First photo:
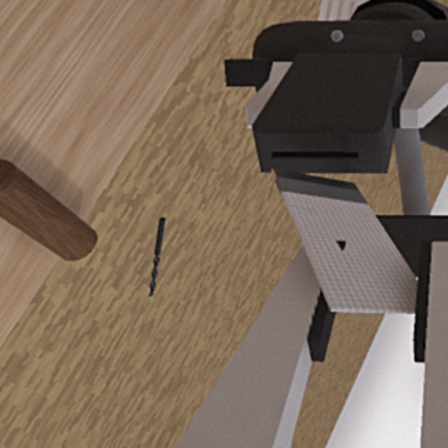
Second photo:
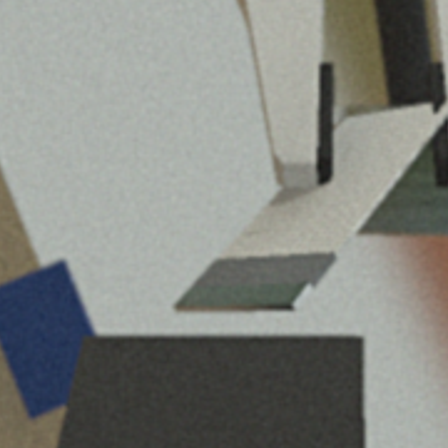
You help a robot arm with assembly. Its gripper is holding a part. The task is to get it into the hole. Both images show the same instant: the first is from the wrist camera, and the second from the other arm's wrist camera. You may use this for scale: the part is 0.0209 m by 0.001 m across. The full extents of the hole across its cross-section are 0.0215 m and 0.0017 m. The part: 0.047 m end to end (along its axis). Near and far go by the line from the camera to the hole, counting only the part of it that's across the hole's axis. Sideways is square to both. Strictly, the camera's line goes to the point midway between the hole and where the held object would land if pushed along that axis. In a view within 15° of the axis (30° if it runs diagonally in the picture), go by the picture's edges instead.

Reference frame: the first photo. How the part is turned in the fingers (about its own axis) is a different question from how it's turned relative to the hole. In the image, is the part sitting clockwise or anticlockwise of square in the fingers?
clockwise
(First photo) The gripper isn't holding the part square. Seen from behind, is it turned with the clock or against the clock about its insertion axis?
It's turned with the clock.
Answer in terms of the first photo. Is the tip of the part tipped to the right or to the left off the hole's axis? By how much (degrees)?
24° left
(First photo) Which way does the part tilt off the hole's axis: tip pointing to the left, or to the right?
left
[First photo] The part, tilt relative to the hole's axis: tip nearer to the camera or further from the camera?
further
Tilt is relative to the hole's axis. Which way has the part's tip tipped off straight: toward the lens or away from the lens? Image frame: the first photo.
Away from the lens, by 15°.
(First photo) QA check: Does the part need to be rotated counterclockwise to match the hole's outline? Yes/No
Yes
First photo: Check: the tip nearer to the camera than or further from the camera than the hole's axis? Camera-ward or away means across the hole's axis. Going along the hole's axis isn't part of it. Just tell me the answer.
further
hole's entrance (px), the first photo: [314, 155]
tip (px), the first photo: [314, 177]
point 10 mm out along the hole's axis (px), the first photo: [304, 179]
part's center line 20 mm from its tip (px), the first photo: [340, 224]
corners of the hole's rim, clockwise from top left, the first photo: [270, 152], [357, 152], [358, 158], [271, 158]
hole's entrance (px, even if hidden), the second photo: [216, 361]
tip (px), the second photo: [231, 308]
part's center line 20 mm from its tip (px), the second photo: [312, 213]
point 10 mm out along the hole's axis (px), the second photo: [223, 297]
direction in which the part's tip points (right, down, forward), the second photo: [-0.49, 0.59, -0.65]
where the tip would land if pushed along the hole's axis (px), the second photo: [226, 351]
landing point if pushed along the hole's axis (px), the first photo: [320, 162]
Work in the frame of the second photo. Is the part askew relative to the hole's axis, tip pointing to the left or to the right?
left
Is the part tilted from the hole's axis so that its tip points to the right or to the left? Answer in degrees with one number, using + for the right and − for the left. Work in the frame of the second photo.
-28
